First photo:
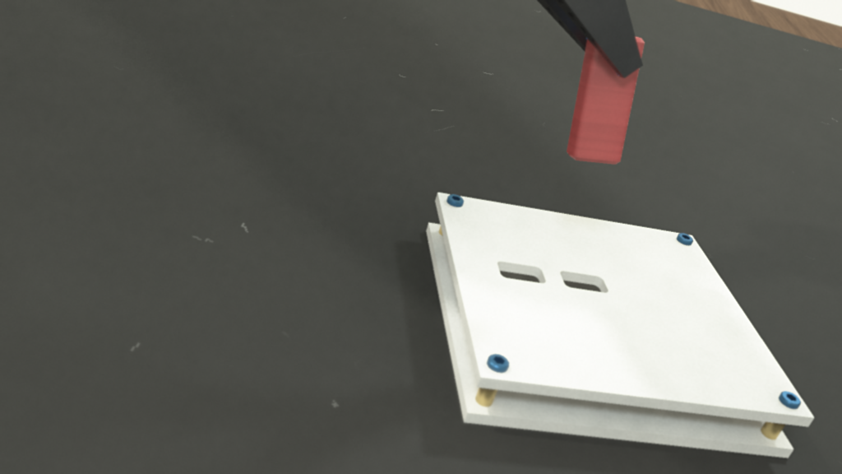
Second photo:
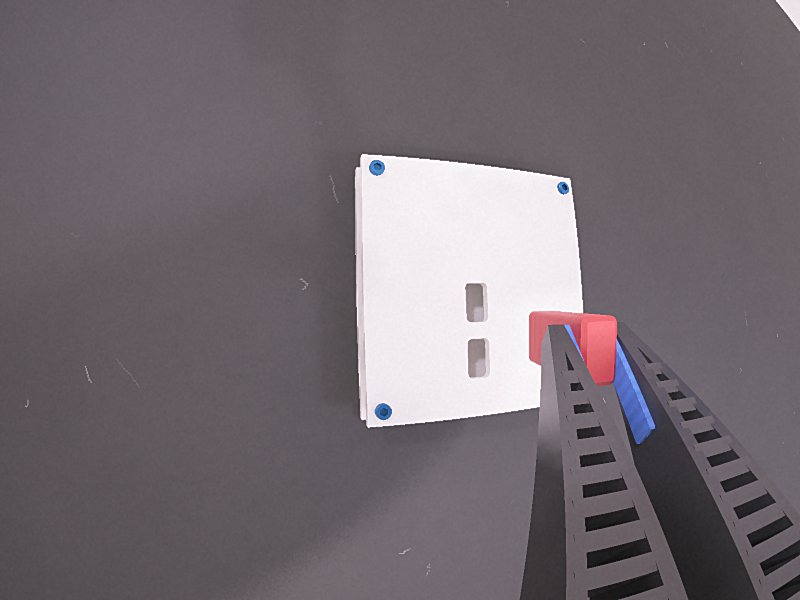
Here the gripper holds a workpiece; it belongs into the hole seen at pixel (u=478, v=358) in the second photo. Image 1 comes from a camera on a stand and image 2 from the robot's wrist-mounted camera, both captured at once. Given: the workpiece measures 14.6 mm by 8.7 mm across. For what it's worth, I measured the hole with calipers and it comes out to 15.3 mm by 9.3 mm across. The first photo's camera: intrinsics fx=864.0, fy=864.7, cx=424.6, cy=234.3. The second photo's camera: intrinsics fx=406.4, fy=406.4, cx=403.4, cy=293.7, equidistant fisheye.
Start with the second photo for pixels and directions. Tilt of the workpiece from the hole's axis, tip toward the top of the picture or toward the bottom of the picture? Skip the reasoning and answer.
Up
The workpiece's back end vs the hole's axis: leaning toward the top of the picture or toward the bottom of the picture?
Down
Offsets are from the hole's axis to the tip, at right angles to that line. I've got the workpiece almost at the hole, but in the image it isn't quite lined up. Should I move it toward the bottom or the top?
bottom
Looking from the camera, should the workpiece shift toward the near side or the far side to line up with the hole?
Far side
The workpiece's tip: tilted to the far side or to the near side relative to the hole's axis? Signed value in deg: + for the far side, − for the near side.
14
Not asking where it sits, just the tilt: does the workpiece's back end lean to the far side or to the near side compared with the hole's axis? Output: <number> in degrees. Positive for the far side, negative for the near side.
-14
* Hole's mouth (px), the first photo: [521, 272]
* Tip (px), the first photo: [592, 159]
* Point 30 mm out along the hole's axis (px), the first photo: [551, 191]
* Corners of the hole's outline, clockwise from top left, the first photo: [496, 260], [540, 267], [547, 284], [501, 277]
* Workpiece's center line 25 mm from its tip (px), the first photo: [609, 74]
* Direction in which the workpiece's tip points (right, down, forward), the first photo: [-0.13, 0.95, 0.29]
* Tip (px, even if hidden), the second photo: [541, 336]
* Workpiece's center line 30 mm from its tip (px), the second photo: [588, 348]
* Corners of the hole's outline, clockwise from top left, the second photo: [467, 339], [489, 337], [490, 377], [468, 379]
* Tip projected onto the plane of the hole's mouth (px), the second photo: [477, 335]
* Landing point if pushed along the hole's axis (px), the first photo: [547, 275]
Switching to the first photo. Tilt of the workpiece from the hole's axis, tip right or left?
Right
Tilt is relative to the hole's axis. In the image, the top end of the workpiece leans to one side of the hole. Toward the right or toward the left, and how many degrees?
Toward the left, 10°
